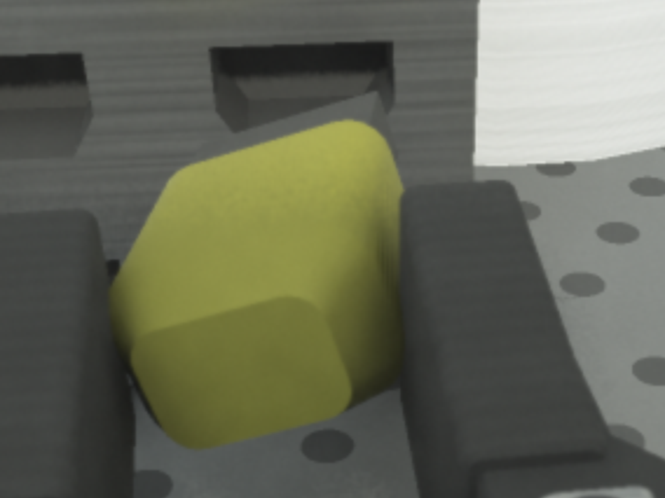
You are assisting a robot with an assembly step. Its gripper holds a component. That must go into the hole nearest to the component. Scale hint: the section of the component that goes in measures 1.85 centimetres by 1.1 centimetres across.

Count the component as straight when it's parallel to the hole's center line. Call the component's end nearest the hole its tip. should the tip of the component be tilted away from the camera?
no
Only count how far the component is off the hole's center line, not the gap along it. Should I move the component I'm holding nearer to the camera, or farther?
I should move it nearer.
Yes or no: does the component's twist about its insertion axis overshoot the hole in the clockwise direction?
No
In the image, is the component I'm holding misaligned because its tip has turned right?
Yes
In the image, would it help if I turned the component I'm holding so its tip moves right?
No
